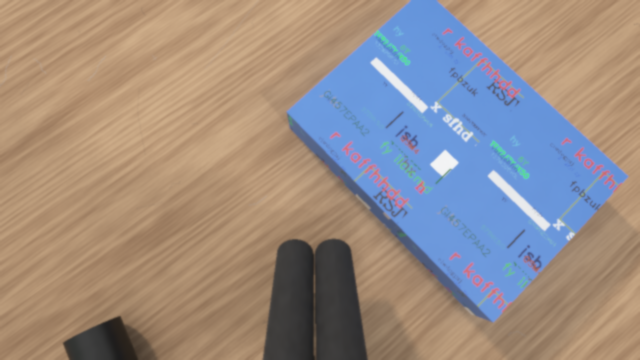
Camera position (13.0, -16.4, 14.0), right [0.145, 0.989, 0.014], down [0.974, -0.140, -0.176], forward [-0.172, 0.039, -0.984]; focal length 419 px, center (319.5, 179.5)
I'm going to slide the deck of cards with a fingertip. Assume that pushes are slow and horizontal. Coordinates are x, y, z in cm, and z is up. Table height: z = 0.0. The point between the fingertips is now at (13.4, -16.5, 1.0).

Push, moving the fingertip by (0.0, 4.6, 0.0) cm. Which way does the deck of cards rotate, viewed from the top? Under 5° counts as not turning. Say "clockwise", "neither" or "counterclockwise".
counterclockwise

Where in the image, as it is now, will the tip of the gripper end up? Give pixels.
(463, 245)

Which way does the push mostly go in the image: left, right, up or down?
right

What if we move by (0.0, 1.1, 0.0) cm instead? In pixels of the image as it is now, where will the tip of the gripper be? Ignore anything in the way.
(350, 260)
